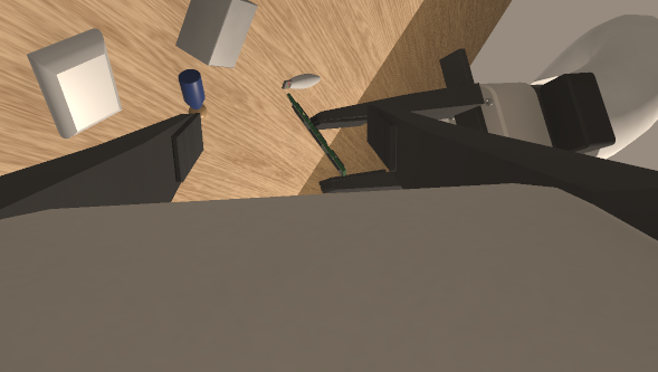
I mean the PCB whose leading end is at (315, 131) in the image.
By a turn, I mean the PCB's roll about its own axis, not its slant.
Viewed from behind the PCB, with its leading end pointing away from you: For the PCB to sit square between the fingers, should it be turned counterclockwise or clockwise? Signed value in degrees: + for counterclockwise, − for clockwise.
24
